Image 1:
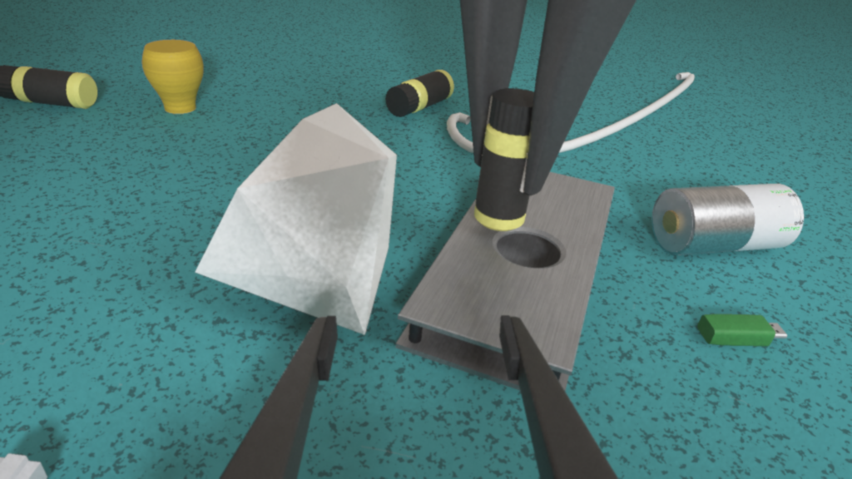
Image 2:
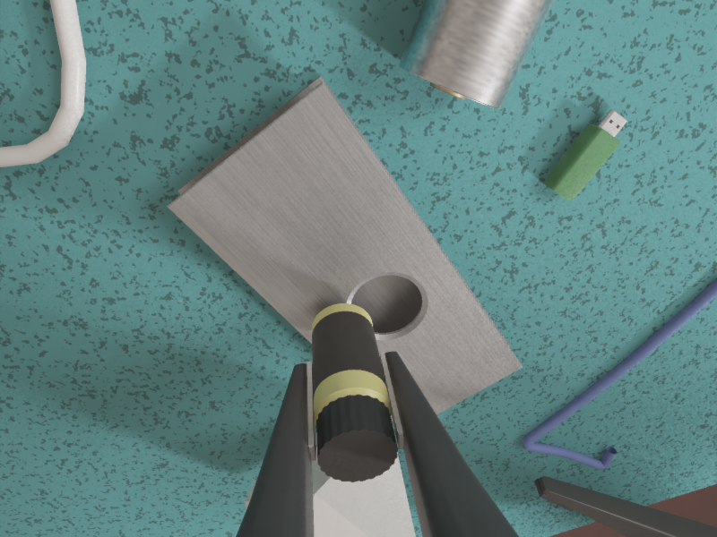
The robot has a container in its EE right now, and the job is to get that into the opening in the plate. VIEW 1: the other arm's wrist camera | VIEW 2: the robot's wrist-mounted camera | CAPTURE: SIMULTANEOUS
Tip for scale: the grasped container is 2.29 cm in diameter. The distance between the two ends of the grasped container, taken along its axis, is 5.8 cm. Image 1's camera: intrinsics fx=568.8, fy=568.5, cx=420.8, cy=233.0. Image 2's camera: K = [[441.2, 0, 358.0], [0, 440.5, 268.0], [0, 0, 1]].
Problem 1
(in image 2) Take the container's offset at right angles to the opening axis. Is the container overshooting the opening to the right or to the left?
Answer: left
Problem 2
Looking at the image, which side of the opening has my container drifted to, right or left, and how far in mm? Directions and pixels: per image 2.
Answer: Left, 18 mm
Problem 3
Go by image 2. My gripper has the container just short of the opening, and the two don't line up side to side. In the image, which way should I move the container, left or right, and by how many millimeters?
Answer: Right, 18 mm
